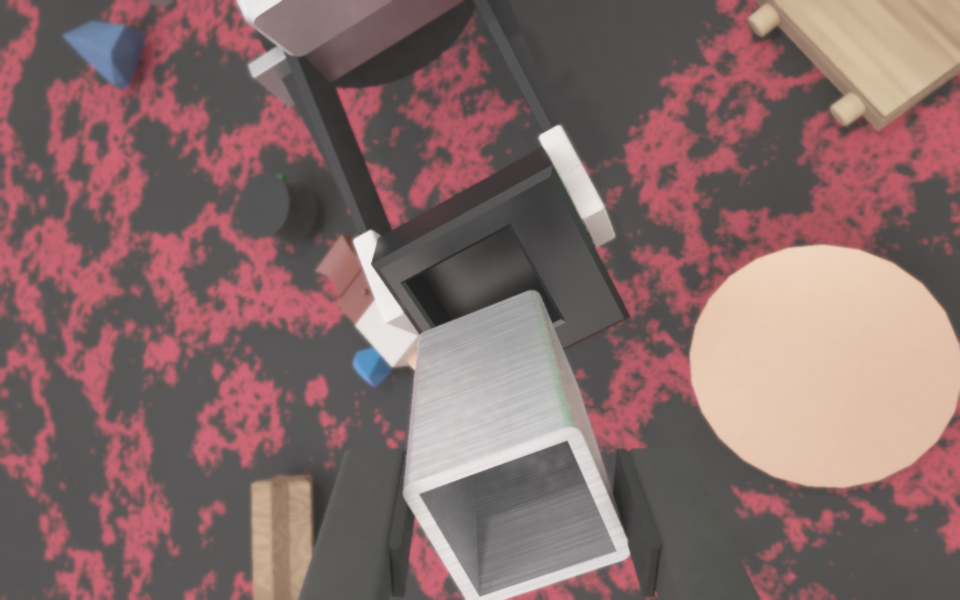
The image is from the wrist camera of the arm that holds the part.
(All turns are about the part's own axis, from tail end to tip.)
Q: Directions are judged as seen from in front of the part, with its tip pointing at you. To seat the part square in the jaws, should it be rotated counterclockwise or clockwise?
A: counterclockwise
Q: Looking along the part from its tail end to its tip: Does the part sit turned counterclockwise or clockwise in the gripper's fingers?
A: counterclockwise
